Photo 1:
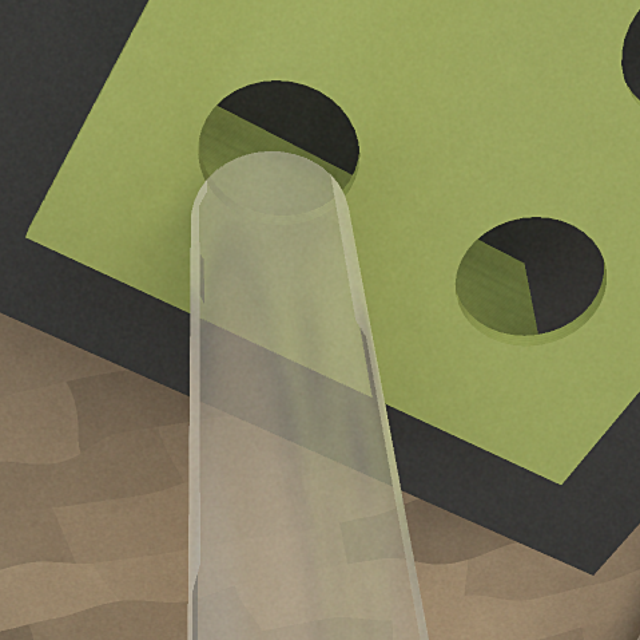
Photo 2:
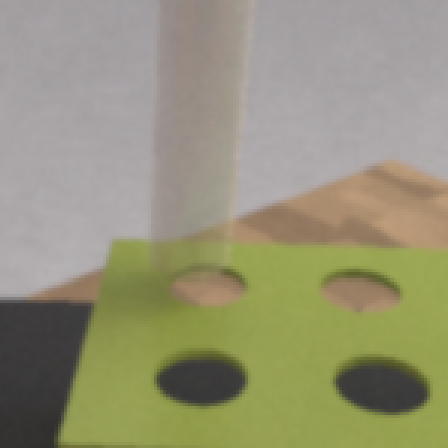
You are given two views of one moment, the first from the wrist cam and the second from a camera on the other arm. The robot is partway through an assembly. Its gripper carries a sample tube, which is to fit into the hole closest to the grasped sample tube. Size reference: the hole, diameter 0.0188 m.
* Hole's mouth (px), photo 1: (279,155)
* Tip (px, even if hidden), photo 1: (270,218)
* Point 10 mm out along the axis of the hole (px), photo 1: (275,196)
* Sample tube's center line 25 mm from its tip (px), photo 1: (281,340)
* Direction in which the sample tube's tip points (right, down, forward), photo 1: [-0.12, -0.53, 0.84]
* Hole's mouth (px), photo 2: (207,284)
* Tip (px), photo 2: (188,261)
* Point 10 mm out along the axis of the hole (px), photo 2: (207,246)
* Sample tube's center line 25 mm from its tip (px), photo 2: (195,163)
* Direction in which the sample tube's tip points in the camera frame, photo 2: [-0.05, 0.83, 0.55]
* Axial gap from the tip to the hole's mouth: 7 mm
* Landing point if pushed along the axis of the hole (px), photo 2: (188,287)
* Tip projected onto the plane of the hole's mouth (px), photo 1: (273,188)

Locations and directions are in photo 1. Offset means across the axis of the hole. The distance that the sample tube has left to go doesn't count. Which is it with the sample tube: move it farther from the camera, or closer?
Move it closer to the camera, 5 mm.

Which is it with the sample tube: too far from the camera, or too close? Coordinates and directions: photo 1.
Too far from the camera, 5 mm.

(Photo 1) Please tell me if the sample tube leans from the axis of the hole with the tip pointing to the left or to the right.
Left

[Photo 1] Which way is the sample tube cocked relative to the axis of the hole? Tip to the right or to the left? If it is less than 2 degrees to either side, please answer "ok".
Left

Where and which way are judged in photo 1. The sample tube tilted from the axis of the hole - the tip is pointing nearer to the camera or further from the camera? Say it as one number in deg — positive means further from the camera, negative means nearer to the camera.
1

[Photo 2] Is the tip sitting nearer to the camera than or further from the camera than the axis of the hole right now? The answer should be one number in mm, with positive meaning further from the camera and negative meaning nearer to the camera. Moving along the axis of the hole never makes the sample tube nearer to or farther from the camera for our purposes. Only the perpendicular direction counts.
-1

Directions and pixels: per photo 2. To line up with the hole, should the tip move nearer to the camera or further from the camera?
Further
